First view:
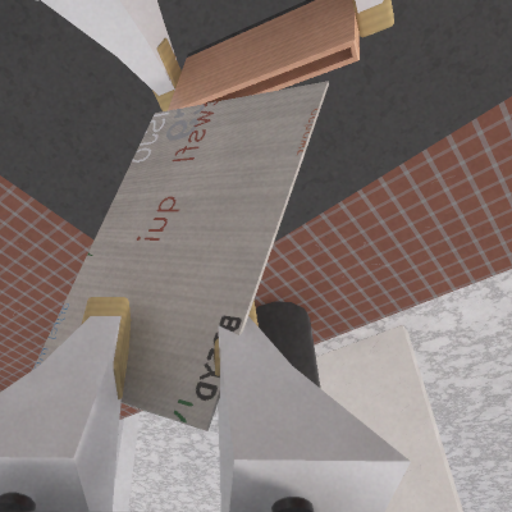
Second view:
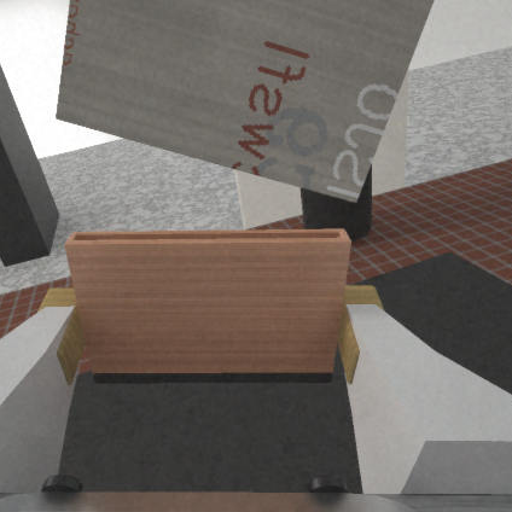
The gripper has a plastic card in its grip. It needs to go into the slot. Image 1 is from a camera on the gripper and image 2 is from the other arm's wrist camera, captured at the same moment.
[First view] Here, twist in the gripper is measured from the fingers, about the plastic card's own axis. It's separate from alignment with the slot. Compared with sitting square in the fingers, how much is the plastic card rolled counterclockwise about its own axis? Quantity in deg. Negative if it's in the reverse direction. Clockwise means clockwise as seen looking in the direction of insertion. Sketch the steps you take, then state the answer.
Across its tip, its midline runs from (159, 113) to (322, 83)
Square in the fingers, that would run from (144, 76) to (323, 124)
So it's rolled about 31° counterclockwise
Answer: 31
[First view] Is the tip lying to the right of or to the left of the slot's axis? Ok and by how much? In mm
6.0 mm left
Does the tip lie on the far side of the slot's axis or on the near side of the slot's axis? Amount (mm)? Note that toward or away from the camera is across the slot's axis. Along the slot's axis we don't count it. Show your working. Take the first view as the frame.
The first view: tip at (231, 99), slot at (254, 89)
The second view: tip at (210, 162), slot at (207, 235)
Let g be the gap along the axis, d the offset away from the first view's camera, and s the offset to the right in the first view
s ≈ -6.0 mm
In the first view it looks 3.4 mm out along the axis: 0.51 g + 0.86 d + 0.03 s = 3.4
In the second view it looks 12.6 mm out along the axis: 0.91 g + 0.33 d + 0.24 s = 12.6
Solving: g = 17.7 mm, d = -6.4 mm
Answer: 6.4 mm to the near side
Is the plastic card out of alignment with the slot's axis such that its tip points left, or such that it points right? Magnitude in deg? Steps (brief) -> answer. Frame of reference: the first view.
Tip at (231, 99)
50 mm back along its center line: (164, 257)
If it were straight, that would be at (200, 231)
The difference has a component of 32.6 px left
At about 4.38 px/mm, that's 32.6 / 4.38 = 7.4 mm
Its rear end leans asin(7.4 / 50) = 9° that way, so its tip points right
Answer: 9 degrees right
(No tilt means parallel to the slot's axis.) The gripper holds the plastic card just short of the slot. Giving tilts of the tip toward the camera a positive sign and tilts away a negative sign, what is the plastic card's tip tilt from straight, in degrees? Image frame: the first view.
+16°
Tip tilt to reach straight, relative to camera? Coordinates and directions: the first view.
16° away from the camera.
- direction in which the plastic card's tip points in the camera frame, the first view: [0.36, -0.89, 0.29]
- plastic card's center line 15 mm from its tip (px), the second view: (234, 70)
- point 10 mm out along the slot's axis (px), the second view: (205, 189)
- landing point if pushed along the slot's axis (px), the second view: (213, 253)
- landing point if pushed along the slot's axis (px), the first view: (239, 65)
